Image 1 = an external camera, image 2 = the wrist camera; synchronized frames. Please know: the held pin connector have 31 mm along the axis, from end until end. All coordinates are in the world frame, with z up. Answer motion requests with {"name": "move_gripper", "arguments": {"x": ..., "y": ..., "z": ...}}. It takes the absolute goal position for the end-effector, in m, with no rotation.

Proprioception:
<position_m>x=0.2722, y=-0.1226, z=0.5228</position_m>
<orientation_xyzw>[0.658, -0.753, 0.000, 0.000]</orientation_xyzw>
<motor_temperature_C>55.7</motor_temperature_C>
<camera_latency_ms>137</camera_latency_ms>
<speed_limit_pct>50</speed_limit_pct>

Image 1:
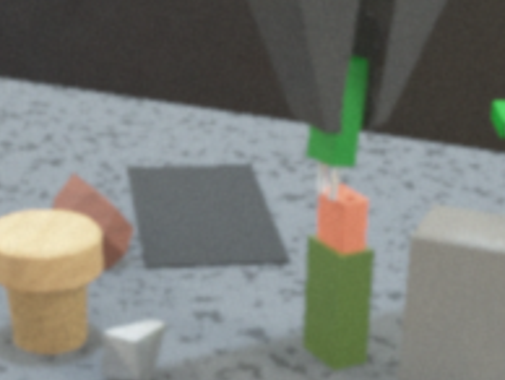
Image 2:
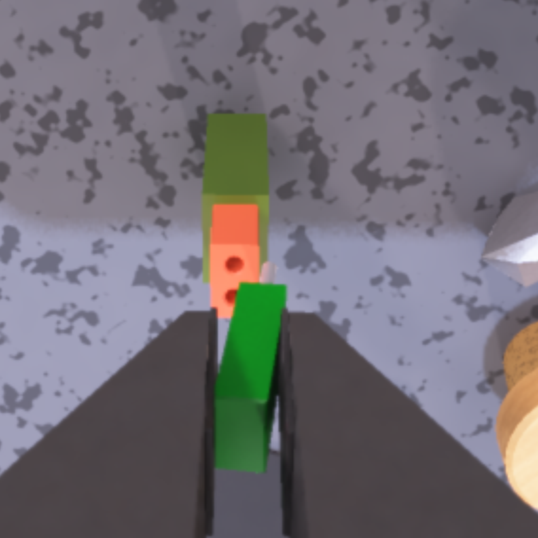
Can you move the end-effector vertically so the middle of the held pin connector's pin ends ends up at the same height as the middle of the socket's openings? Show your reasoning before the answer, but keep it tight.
Now at x=0.2722, y=-0.1226, z=0.5228
Move by x=0.0000, y=0.0000, z=-0.0005
x: 0.2722 + 0.0000 = 0.2722
y: -0.1226 + 0.0000 = -0.1226
z: 0.5228 - 0.0005 = 0.5223
Final answer: {"name": "move_gripper", "arguments": {"x": 0.2722, "y": -0.1226, "z": 0.5223}}
